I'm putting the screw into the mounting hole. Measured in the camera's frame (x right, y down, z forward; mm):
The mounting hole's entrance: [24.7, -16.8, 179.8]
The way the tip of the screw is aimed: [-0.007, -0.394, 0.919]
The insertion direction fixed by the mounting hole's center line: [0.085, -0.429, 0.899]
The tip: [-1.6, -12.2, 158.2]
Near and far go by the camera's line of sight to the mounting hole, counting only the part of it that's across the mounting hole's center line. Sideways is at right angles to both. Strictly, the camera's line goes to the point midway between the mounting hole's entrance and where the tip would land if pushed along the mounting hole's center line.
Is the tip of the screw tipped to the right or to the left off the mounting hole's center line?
Left

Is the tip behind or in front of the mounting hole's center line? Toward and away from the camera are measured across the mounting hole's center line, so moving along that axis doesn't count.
In front

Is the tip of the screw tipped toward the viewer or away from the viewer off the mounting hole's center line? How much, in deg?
Away, 2.5 degrees

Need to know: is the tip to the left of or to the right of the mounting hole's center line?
Left
